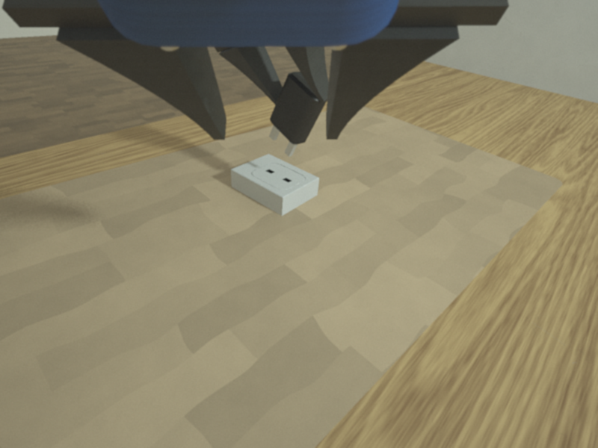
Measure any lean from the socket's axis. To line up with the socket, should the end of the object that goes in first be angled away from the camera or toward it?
toward

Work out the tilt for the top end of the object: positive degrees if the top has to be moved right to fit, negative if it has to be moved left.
-19°

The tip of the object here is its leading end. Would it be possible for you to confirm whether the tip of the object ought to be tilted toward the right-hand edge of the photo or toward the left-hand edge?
It ought to be tilted toward the right-hand edge.

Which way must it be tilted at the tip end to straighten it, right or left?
right
